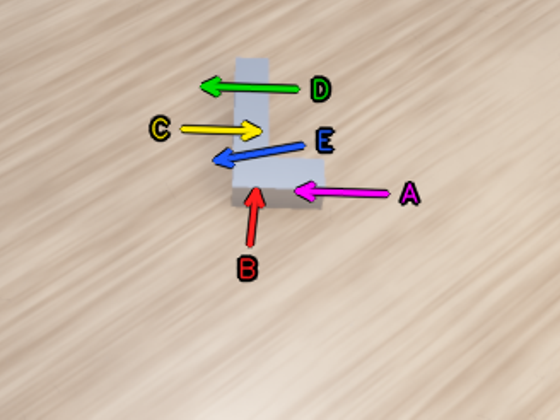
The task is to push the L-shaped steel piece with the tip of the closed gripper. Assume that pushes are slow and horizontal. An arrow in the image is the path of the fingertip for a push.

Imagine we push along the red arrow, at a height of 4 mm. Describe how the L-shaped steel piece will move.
It slides along with almost no turn.
